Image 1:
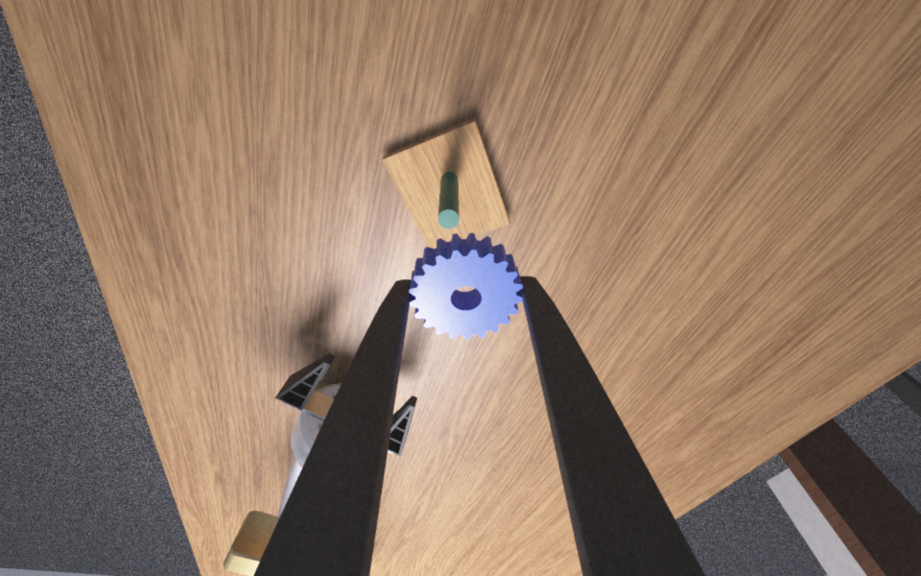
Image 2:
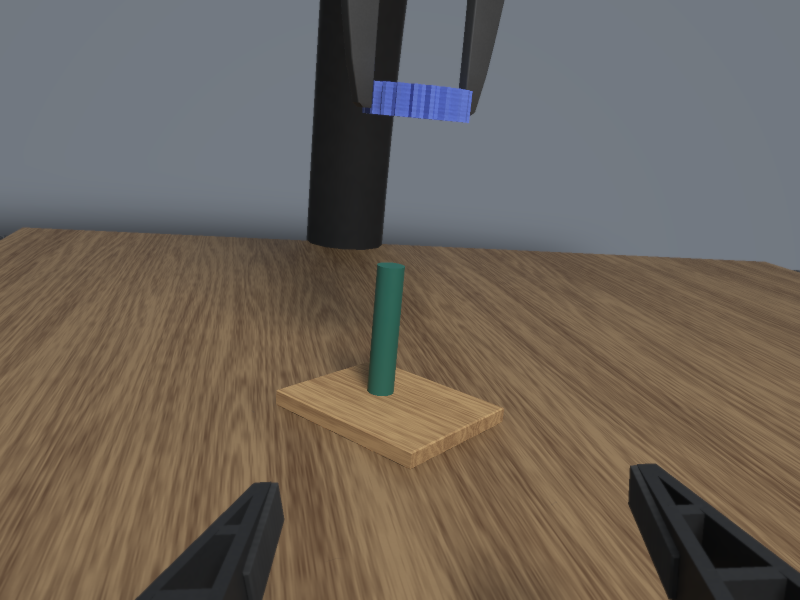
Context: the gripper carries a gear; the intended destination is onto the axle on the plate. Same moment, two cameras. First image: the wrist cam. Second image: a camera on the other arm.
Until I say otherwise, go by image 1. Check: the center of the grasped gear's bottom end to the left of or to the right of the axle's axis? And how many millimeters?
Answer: Right, 7.8 mm
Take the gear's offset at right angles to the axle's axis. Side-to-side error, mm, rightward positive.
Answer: 7.8 mm
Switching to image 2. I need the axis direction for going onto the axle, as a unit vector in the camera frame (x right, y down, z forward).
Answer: [-0.08, 0.96, 0.25]
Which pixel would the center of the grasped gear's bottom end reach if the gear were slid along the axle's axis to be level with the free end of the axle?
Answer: (402,263)
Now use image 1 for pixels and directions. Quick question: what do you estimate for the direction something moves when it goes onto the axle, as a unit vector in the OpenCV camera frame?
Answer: [-0.02, -0.61, 0.80]
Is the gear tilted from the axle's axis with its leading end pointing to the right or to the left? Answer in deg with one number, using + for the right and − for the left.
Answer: -1
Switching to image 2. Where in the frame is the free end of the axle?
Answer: (391,265)
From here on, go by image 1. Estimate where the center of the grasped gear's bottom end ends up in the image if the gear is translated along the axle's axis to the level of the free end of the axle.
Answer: (462,213)
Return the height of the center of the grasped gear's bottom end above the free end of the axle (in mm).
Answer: 63.9 mm
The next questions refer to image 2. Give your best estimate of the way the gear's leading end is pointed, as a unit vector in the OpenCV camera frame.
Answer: [-0.09, 0.97, 0.24]
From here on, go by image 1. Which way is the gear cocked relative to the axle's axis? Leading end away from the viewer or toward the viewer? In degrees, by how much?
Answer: 0°
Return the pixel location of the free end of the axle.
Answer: (448,219)
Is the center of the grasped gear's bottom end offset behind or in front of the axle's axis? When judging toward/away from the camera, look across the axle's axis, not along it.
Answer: In front
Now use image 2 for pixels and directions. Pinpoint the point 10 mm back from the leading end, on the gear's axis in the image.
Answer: (417,93)
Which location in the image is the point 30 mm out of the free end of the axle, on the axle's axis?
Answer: (396,197)
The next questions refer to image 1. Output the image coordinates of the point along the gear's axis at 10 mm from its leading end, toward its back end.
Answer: (465,294)
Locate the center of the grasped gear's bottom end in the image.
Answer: (465,279)
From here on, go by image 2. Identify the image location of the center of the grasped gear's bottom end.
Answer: (415,117)
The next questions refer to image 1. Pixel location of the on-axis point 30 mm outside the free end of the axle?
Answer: (447,246)
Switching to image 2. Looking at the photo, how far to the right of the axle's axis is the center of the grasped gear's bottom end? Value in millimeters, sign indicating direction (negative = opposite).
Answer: 5.0
